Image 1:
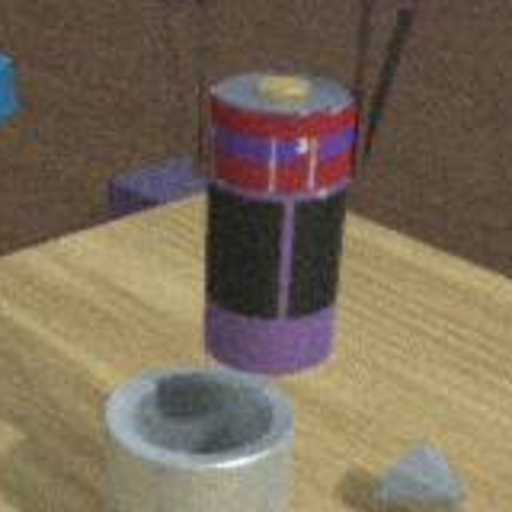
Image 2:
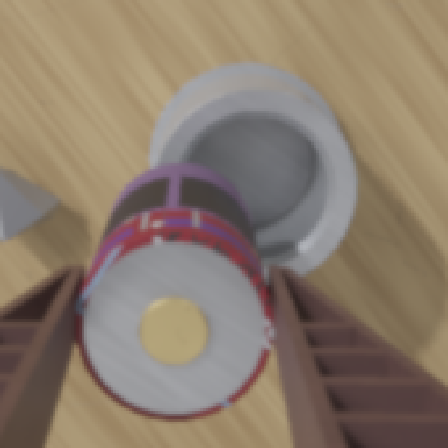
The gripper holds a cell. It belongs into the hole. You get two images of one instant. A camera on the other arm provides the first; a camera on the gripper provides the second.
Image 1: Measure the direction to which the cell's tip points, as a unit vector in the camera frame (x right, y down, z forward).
[-0.01, 0.79, 0.61]

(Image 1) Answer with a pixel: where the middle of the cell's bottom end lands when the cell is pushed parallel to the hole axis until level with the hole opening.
x=264, y=396

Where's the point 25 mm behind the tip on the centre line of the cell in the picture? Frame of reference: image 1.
x=274, y=226

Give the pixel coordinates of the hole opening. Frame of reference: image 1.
x=199, y=411

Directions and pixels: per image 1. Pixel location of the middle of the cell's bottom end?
x=267, y=344

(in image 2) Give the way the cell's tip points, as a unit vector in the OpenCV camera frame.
[0.04, -0.20, 0.98]

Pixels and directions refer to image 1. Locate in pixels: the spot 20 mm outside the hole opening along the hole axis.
x=200, y=323

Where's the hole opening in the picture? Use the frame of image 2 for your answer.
x=254, y=190

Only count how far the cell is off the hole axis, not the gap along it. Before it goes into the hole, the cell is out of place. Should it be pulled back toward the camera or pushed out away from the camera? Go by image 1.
Pulled back

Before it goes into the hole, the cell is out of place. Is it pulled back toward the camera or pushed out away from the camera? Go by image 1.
Pushed out

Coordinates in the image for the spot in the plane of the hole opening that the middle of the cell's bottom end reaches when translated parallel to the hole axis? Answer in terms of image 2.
x=181, y=217

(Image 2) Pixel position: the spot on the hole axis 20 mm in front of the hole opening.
x=261, y=214

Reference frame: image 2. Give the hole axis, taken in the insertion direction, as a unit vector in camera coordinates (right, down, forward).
[0.04, -0.20, 0.98]

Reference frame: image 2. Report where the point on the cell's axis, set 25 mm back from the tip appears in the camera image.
x=177, y=273

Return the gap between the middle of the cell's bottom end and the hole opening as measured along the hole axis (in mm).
12.4 mm

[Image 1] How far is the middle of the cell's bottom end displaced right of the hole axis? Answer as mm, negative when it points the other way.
13.4

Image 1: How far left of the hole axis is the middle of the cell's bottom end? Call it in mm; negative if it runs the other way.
-13.4

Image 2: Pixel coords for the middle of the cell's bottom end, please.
x=180, y=233

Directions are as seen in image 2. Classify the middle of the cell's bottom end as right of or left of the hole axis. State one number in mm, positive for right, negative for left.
-14.0

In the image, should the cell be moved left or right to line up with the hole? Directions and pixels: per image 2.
Right

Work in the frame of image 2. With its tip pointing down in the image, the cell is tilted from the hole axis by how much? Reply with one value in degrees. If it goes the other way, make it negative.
0

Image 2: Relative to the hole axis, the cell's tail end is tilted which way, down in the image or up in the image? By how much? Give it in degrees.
0°
